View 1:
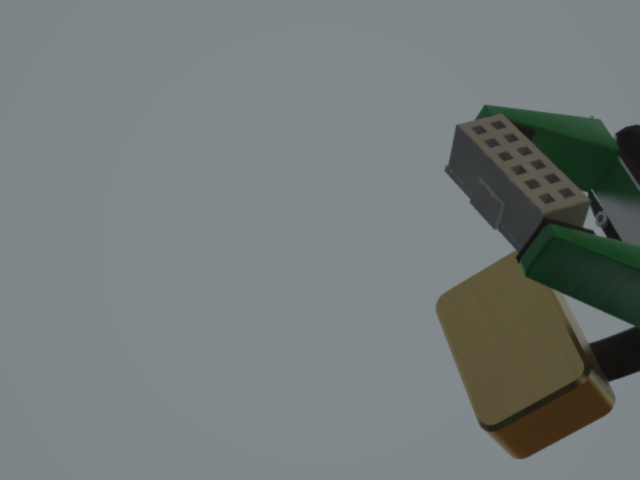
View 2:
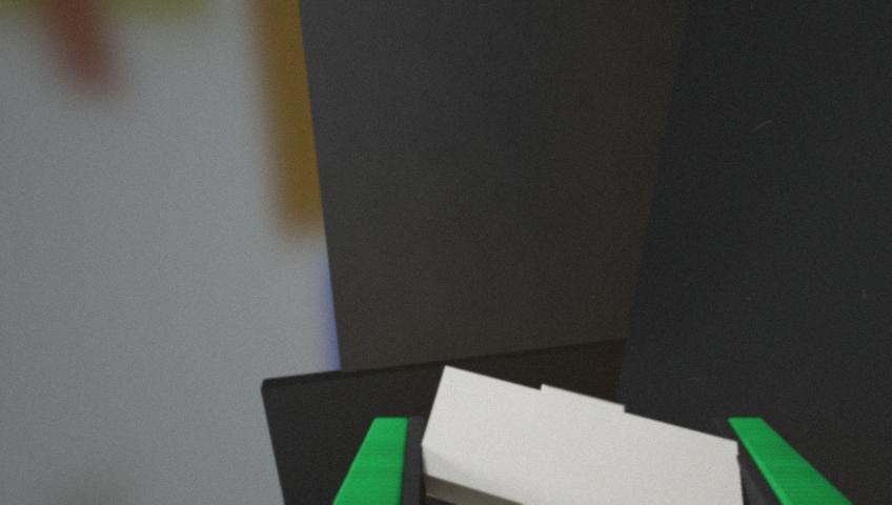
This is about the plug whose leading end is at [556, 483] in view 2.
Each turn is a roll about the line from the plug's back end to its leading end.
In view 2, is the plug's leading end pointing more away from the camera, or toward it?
Away

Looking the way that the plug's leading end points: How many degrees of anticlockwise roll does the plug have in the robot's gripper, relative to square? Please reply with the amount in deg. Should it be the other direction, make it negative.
-16
